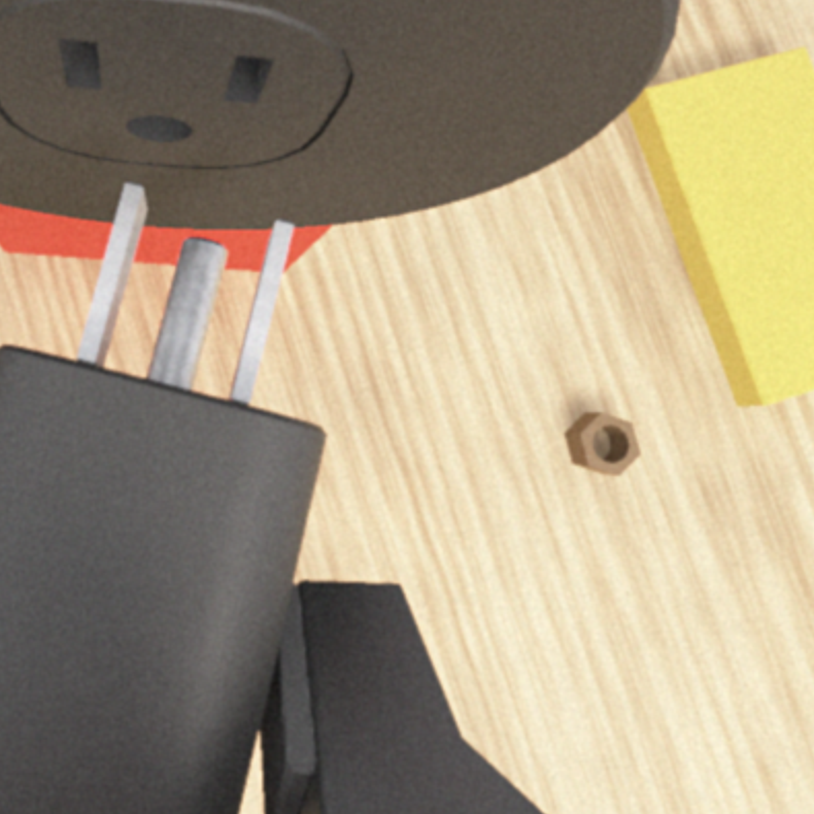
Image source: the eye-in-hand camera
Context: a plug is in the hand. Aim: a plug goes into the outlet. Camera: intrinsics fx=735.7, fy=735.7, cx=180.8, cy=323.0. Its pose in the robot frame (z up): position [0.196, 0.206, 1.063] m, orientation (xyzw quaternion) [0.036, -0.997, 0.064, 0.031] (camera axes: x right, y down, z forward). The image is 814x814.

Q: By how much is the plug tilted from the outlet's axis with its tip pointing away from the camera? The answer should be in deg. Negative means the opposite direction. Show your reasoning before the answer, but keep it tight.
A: If it were straight, the plug would be seen about 75° from end-on
It's seen about 75° from end-on
Its rear end leans 75 - 75 = 0°
=> 0
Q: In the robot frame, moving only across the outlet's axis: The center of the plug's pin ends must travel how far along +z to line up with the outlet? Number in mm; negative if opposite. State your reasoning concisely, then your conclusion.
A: Move right ≈ -4.7 mm, along [-1.00, 0.00, 0.05]
Move farther from the camera ≈ -8.2 mm, along [-0.05, 0.00, -1.00]
z: -4.7 × 0.05 + -8.2 × -1.0 = 8.0 mm
=> 8.0
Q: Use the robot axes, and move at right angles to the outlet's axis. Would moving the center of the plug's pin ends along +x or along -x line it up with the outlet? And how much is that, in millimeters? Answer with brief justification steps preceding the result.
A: Move right ≈ -4.7 mm, along [-1.00, 0.00, 0.05]
Move farther from the camera ≈ -8.2 mm, along [-0.05, 0.00, -1.00]
x: -4.7 × -1.0 + -8.2 × -0.05 = 5.1 mm
=> 5.1 mm +x
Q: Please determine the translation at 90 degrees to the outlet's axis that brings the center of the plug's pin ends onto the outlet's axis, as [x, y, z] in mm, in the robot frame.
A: [5.1, 0.0, 7.9]
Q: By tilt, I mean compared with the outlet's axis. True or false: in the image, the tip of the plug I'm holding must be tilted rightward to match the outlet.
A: False
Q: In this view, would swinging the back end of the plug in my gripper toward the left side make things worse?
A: Yes
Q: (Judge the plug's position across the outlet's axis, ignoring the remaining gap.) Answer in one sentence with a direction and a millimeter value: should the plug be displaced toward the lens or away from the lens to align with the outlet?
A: It should be displaced 8.2 mm toward the lens.
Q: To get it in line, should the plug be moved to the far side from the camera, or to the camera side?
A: To the camera side, 8.2 mm.
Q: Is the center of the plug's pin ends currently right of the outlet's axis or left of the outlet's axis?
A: Right
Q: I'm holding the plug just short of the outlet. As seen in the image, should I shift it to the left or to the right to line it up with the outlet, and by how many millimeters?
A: To the left, 4.7 mm
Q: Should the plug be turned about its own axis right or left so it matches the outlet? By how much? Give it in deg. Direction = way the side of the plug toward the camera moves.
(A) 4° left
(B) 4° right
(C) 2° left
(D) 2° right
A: B
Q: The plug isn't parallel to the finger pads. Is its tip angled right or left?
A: Right
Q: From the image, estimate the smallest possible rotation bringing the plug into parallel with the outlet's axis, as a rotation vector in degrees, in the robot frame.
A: [1, 0, 11]
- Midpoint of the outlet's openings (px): (162, 102)
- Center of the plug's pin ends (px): (207, 226)
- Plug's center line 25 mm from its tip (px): (137, 493)
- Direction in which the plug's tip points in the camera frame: [0.25, -0.96, 0.13]
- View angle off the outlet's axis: 66°
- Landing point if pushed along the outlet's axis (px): (212, 142)
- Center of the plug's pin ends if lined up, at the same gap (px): (155, 197)
